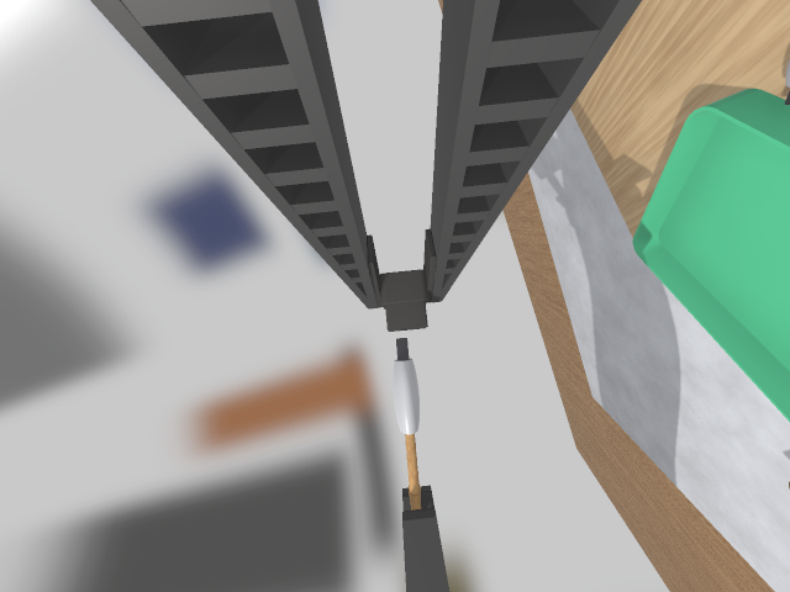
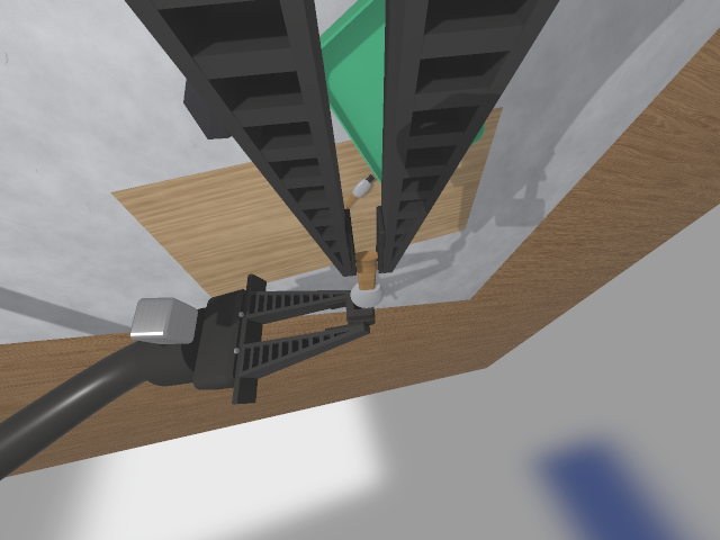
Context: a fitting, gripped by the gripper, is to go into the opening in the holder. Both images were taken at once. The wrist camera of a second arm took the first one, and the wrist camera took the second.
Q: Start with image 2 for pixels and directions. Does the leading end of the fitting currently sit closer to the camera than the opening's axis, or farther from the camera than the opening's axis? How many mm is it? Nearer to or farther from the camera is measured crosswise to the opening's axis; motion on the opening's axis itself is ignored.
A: 3.4 mm closer
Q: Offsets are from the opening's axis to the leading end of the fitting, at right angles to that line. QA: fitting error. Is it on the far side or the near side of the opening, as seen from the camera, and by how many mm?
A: Near side, 3.4 mm
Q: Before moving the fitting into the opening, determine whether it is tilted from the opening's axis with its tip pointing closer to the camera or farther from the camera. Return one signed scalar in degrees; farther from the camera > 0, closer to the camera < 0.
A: 1
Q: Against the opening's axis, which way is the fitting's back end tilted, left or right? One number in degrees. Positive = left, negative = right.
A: -1
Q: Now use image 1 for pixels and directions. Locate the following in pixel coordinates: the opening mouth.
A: (407, 329)
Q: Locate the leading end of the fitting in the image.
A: (401, 338)
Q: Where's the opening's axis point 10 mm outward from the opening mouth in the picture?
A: (409, 352)
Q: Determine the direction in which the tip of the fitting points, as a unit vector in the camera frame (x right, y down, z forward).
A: [-0.08, -0.99, 0.13]
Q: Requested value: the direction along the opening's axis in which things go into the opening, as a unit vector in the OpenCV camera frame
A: [-0.10, -0.98, 0.16]
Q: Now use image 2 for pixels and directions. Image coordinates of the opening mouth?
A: (359, 305)
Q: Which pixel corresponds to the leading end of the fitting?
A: (367, 306)
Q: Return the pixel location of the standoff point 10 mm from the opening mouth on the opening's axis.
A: (358, 300)
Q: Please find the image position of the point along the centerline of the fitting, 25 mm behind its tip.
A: (367, 295)
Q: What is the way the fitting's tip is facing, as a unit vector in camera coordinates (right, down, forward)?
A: [0.03, 0.43, 0.90]
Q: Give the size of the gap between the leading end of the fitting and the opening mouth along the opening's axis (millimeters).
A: 3.6
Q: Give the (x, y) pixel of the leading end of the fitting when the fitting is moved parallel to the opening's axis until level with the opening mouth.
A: (367, 308)
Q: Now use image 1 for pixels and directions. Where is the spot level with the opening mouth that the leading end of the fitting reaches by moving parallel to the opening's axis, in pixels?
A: (400, 330)
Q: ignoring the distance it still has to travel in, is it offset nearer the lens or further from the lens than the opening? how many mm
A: further from the lens, 6.2 mm
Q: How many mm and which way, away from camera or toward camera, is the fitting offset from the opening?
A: 6.2 mm away from the camera.
